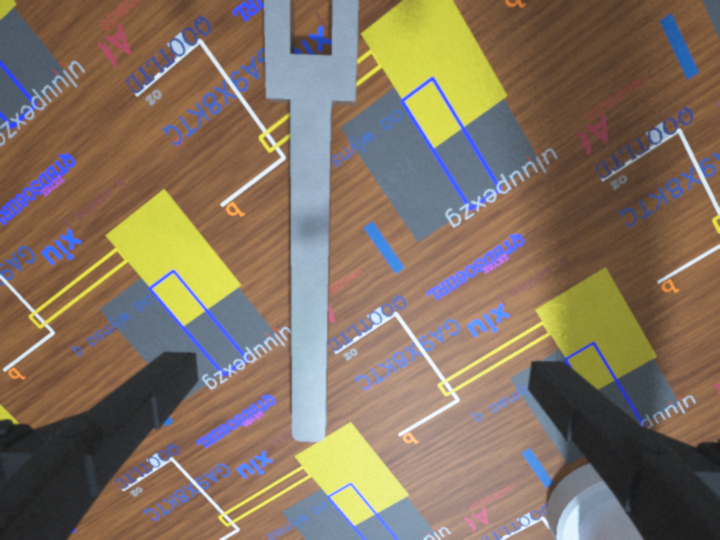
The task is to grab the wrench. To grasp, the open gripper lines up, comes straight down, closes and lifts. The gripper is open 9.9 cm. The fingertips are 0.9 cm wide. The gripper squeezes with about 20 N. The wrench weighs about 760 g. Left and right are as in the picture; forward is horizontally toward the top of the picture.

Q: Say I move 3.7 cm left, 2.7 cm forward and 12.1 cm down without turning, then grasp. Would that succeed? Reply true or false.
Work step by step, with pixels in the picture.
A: Open fingertips: (218, 225) and (387, 228)
Their height above the table: 2.3 cm
Way in: clear.
Between the pads: nothing. They close 0.9 cm short of it.
Answer: false
